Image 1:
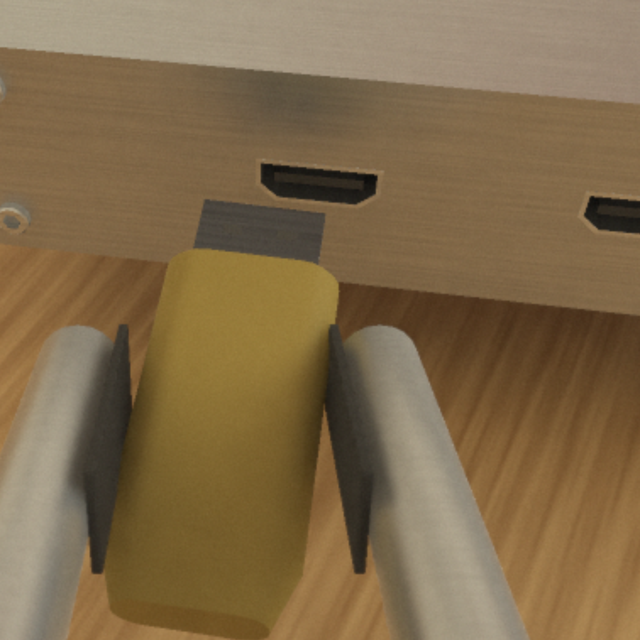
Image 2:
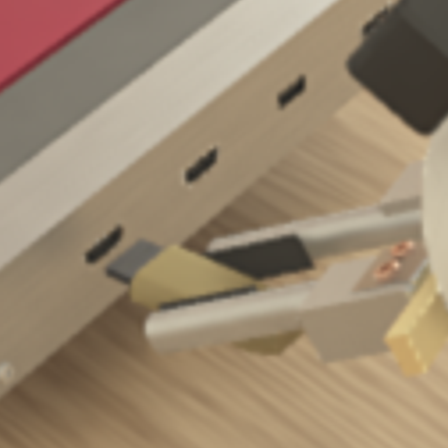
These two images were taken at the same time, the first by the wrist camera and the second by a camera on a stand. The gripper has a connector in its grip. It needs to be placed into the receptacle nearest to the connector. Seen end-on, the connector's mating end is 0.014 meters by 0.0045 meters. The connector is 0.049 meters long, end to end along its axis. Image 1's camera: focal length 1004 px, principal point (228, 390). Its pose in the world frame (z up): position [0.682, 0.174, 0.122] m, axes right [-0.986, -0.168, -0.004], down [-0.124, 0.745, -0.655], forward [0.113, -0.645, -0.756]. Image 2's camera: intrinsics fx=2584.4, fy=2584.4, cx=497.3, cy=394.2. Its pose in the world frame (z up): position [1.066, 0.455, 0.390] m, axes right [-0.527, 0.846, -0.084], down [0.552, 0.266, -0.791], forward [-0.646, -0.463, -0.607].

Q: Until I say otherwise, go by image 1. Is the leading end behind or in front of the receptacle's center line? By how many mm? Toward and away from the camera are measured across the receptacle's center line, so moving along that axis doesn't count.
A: 2.0 mm in front
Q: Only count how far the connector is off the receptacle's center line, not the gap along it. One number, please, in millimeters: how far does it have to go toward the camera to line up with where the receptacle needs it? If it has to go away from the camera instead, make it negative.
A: -2.0 mm
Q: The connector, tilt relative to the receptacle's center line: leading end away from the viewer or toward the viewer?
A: toward
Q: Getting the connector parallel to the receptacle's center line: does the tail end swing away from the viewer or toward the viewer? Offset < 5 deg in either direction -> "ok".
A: toward
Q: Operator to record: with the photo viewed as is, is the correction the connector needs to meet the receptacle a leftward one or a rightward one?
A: Rightward
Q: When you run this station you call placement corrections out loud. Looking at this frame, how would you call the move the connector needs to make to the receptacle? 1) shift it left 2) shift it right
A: 2
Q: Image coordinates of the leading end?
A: (264, 217)
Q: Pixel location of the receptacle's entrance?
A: (317, 184)
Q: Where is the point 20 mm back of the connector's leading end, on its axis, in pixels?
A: (238, 357)
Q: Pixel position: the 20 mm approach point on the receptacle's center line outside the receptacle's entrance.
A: (298, 294)
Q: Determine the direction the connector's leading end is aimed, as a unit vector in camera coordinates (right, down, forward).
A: [0.16, -0.83, 0.53]
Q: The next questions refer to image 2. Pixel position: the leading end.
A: (123, 259)
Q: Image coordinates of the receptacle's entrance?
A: (104, 246)
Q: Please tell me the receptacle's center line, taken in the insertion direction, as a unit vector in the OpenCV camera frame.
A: [-0.85, -0.27, 0.46]
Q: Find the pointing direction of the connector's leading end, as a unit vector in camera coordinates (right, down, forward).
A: [-0.85, -0.37, 0.37]
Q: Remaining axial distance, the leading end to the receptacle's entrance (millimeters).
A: 10.7 mm
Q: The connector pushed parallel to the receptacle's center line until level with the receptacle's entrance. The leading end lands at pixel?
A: (88, 248)
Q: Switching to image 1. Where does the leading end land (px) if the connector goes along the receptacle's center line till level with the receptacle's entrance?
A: (277, 163)
